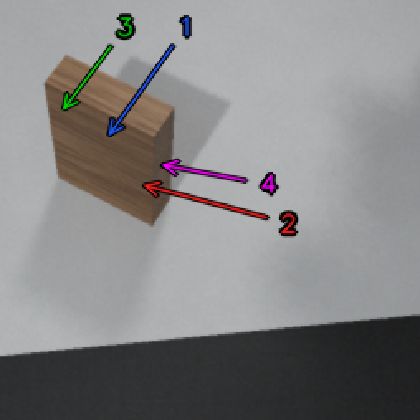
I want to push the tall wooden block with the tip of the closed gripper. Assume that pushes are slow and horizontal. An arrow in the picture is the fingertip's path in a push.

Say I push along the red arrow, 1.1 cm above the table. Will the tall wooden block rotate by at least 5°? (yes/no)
no
